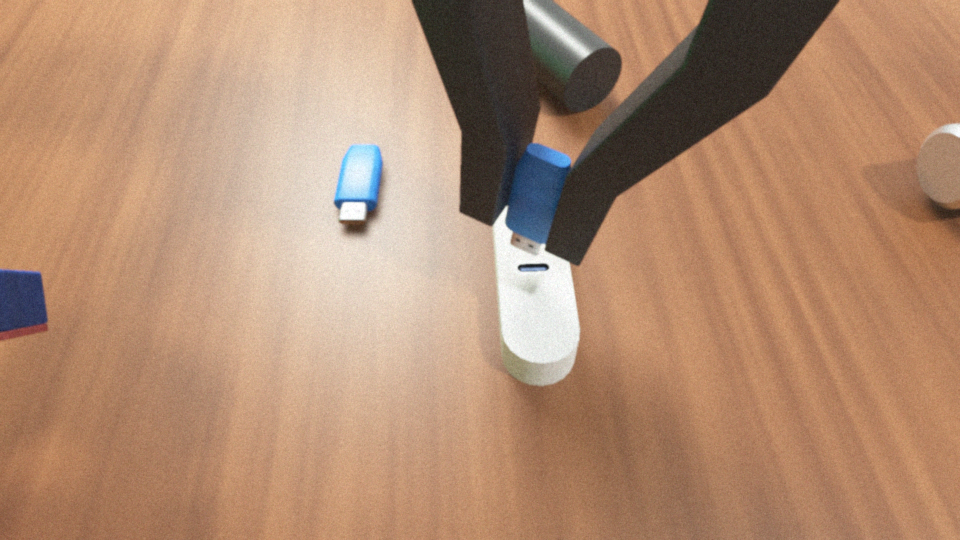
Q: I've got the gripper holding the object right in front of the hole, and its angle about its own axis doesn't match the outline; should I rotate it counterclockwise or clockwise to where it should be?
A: Rotate it 29.1° counterclockwise.
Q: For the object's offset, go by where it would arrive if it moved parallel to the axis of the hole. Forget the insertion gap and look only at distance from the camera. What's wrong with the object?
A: Too far from the camera.
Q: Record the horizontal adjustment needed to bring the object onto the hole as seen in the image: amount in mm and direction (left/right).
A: 3 mm right
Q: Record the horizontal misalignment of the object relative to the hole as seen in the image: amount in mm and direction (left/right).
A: 3 mm left
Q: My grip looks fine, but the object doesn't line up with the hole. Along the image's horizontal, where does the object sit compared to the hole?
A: To the left of it.
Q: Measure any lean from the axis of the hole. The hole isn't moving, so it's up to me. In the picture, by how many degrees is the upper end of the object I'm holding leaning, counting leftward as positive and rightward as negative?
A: -7.0°
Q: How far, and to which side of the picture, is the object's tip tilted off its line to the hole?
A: 7.0° to the left
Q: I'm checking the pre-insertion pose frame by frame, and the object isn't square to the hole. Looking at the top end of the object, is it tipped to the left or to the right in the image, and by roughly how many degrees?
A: To the right, about 7.0°
